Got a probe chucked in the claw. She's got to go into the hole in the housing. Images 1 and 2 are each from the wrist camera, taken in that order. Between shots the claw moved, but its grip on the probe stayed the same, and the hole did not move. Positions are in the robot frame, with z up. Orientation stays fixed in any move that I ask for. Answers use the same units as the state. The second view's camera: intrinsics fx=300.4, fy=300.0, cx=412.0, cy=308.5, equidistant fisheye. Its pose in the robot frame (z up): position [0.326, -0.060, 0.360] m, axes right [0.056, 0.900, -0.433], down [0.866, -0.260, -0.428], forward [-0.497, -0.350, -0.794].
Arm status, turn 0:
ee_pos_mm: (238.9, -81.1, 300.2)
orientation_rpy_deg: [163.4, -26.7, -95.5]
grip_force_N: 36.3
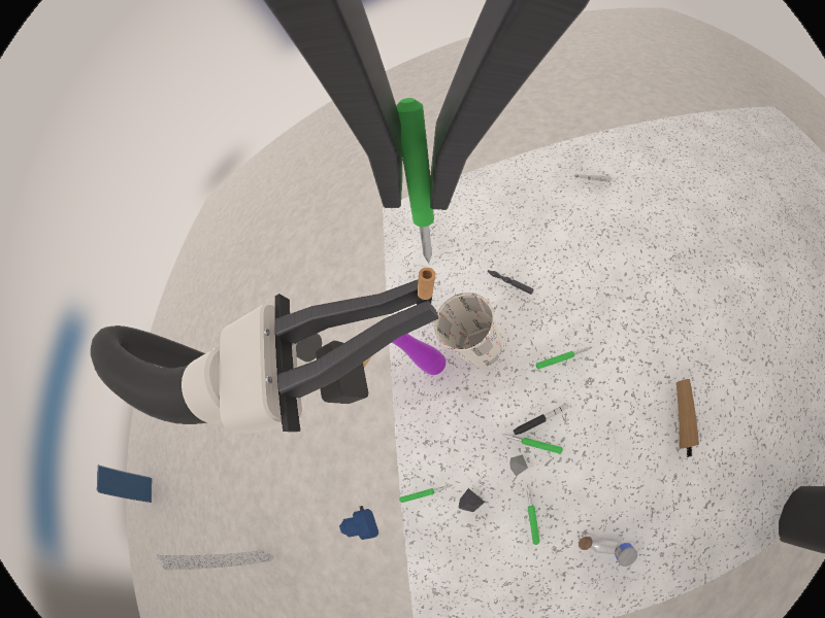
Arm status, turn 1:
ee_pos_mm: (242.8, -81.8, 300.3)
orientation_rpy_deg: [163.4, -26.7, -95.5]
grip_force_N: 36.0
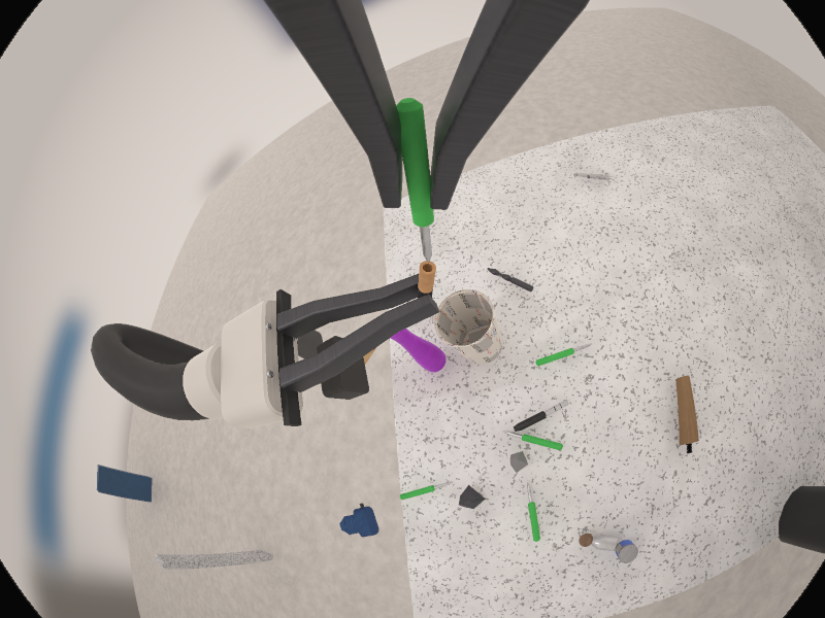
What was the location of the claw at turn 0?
(238.9, -81.1, 300.2)
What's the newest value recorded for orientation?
[163.4, -26.7, -95.5]
